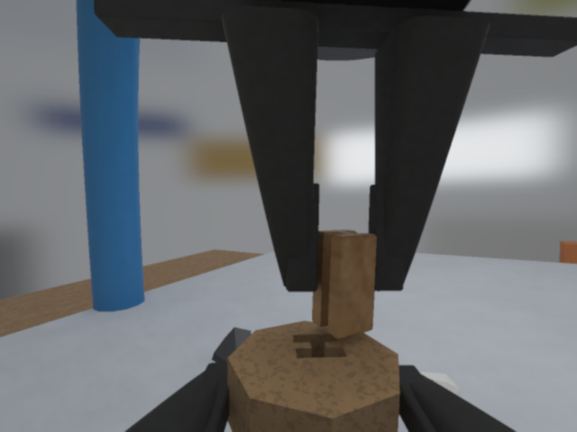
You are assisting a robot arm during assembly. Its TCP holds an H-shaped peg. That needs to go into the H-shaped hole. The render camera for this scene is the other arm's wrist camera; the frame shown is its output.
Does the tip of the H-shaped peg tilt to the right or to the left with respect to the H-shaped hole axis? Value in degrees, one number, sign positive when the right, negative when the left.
-1
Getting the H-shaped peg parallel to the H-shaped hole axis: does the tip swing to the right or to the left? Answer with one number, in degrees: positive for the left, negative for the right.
-1
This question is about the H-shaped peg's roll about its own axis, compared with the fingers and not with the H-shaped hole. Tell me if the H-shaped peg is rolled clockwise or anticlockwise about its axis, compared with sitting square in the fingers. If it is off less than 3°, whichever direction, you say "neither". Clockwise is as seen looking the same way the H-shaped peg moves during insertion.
anticlockwise
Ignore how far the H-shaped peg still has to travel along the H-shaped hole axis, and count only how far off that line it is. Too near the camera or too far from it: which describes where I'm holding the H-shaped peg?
Too far from it.
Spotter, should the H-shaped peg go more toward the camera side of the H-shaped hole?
Yes
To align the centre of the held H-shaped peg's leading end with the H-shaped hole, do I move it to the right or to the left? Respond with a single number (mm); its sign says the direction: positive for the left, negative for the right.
6.1
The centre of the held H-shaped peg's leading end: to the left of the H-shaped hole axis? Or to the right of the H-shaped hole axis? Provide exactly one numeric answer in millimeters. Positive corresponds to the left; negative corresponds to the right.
-6.1
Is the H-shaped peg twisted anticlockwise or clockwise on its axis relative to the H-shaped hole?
anticlockwise
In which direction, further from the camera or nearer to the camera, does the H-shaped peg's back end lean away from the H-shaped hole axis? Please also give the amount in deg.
0°
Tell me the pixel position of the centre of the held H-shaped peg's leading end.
(341, 327)
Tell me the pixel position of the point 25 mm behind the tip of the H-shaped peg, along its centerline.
(345, 239)
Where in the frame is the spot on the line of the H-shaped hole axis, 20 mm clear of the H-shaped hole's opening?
(319, 270)
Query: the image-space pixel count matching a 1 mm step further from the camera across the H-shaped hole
1.8
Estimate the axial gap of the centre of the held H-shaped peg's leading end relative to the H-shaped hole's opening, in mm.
2.2 mm
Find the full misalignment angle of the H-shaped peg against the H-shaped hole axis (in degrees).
1°
